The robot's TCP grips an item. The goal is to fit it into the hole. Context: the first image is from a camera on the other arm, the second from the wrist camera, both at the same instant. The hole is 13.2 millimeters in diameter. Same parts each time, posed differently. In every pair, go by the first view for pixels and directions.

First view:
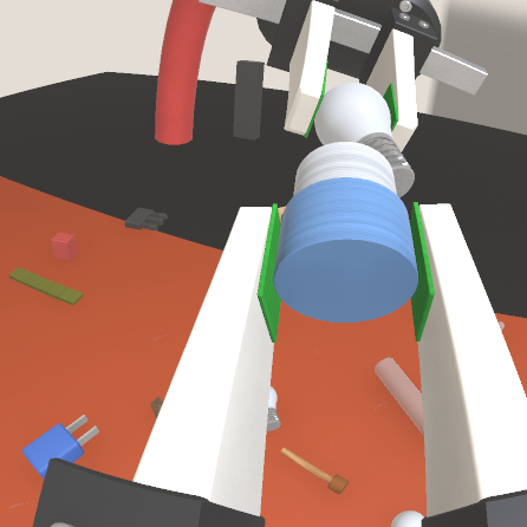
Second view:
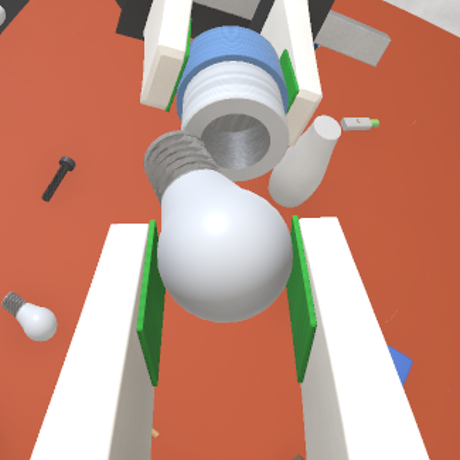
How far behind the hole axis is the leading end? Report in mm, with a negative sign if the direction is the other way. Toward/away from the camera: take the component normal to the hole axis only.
5.3

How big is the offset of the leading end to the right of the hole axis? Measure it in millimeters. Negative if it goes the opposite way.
10.1

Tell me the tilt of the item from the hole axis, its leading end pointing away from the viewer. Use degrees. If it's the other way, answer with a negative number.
9.6
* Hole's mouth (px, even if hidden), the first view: (344, 181)
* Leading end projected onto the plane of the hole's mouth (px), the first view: (393, 195)
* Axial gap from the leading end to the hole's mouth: 3.1 mm

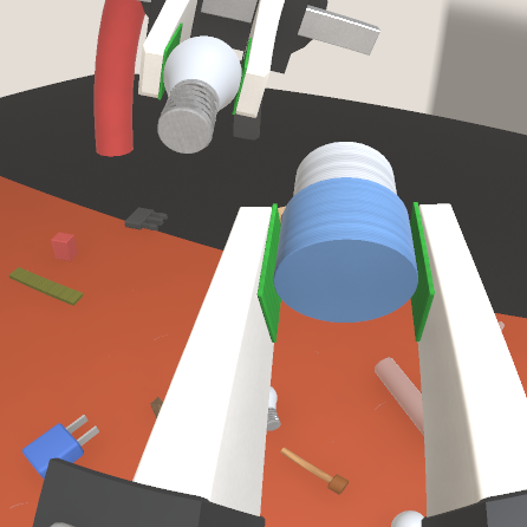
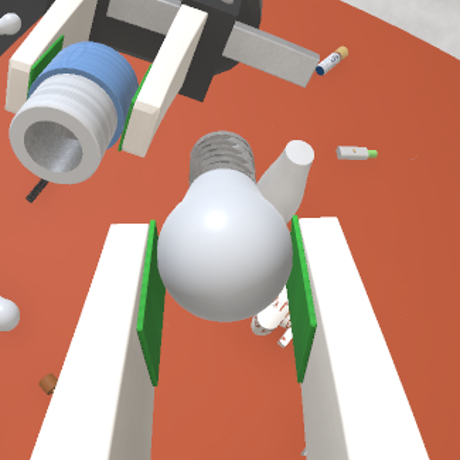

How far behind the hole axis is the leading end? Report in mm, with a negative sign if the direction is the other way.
-1.7

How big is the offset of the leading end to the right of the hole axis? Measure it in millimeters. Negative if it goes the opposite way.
-34.8

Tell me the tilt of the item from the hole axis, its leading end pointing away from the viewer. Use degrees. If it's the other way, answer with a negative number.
1.6
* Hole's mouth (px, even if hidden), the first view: (344, 181)
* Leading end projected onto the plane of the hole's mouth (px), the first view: (182, 135)
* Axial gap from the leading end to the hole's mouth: 0.9 mm

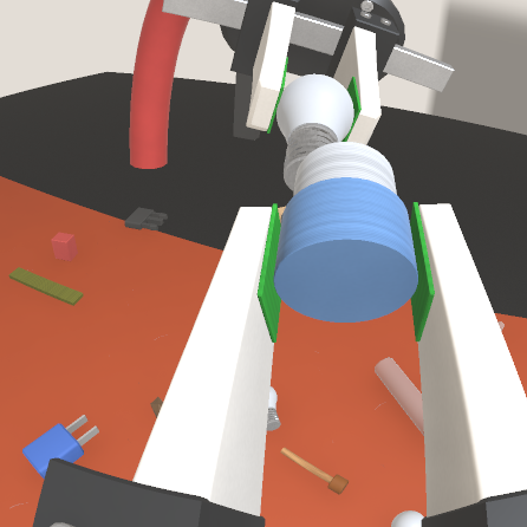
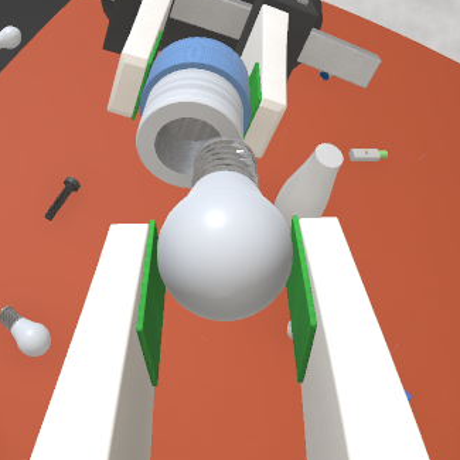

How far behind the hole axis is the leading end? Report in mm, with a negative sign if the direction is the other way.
0.5

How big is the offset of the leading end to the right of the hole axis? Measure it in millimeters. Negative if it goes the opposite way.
-7.3

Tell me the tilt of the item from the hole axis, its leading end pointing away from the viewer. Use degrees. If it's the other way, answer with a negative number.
4.0
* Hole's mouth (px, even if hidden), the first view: (344, 181)
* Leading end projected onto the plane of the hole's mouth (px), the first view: (310, 181)
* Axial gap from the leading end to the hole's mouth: 1.1 mm
